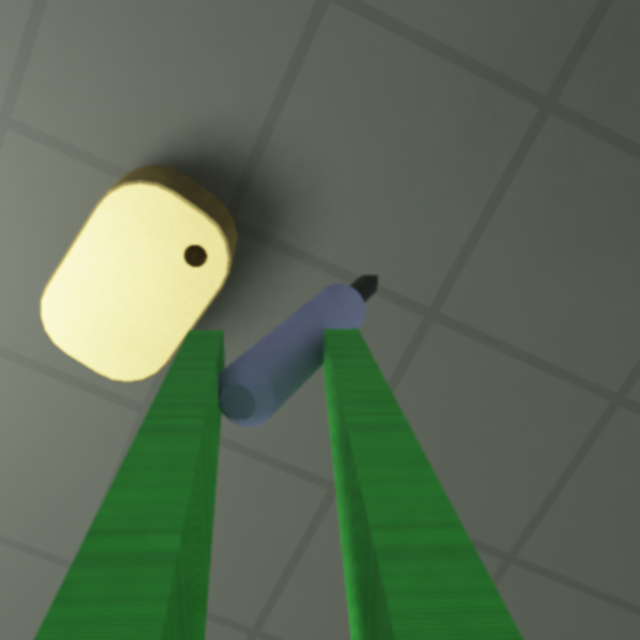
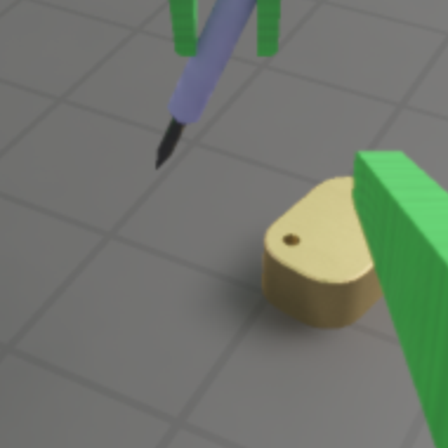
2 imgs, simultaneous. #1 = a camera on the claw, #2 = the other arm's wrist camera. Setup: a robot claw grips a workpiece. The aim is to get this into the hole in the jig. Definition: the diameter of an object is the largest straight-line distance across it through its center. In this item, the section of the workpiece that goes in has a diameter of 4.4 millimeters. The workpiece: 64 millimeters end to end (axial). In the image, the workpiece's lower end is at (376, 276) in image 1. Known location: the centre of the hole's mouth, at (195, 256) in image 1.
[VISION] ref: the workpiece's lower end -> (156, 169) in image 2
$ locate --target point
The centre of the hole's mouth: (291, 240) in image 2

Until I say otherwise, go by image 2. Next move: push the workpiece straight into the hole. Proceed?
Not yet. Tilt the workpiece's tail end 21° left, pivoting on its tip. Move the workpiece 0.0397 m right and 0.0030 m farther from the camera. Then push it straight in.
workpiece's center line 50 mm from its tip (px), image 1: (278, 364)
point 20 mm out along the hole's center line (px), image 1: (184, 282)
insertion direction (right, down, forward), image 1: [0.00, -0.42, 0.91]
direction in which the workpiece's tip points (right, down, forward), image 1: [0.37, -0.38, 0.85]
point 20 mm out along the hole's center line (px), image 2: (295, 188)
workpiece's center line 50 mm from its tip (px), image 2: (223, 27)
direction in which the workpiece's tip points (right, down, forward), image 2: [-0.35, 0.68, 0.65]
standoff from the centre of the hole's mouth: 0.0281 m
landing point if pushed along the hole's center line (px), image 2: (158, 243)
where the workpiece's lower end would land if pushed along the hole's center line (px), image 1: (368, 240)

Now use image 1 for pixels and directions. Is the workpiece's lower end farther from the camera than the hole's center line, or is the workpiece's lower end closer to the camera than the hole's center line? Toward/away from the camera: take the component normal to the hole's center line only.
closer
